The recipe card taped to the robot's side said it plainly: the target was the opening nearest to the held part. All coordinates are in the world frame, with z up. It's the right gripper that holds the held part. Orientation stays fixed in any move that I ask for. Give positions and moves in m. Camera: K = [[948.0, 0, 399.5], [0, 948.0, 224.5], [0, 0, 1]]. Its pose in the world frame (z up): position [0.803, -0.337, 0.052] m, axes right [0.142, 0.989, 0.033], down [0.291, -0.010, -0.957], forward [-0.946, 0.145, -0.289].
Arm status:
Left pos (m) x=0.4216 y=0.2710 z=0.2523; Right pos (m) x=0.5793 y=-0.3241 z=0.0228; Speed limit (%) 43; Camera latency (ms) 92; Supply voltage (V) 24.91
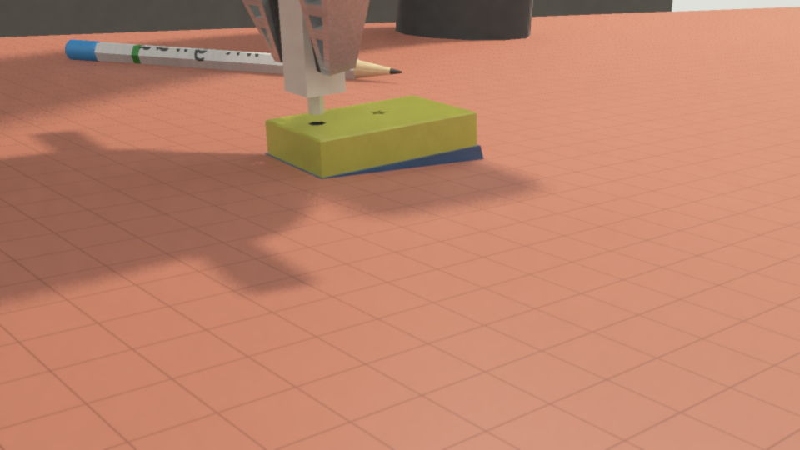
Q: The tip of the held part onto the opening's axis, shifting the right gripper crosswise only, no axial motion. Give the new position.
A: x=0.5793 y=-0.3241 z=0.0228
